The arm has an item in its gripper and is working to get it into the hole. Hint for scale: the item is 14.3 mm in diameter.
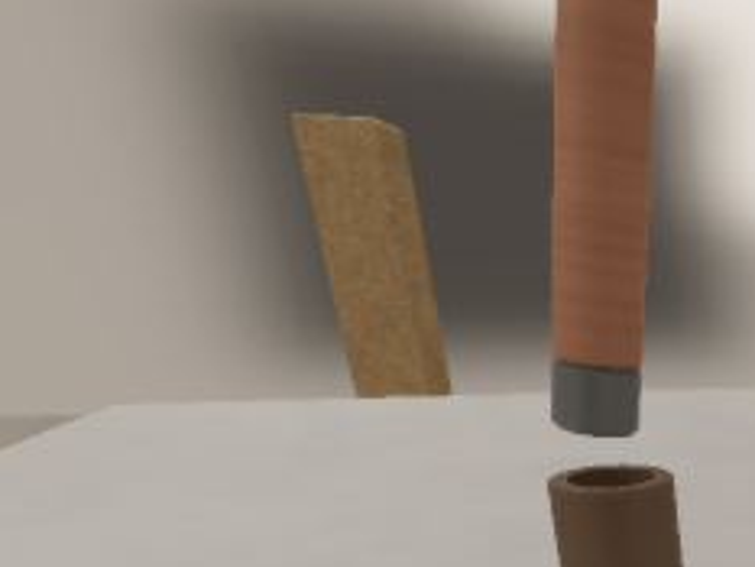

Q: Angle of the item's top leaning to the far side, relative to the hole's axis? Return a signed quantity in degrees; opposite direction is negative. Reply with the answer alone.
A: 0
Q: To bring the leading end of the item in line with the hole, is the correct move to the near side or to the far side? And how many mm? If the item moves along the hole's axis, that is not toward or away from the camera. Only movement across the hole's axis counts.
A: Unclear from this view: somewhere between 5.0 mm to the near side and 6.0 mm to the far side. I'd look again from closer, or from another side.
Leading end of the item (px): x=595, y=430
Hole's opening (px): x=611, y=477
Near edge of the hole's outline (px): x=612, y=487
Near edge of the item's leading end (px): x=596, y=437
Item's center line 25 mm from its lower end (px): x=599, y=275
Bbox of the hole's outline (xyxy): [566, 467, 654, 487]
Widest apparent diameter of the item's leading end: 76 px
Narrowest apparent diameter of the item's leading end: 13 px
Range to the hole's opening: 19.3 cm
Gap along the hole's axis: 8.9 mm
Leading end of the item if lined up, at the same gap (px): x=604, y=426
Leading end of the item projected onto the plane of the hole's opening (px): x=602, y=481
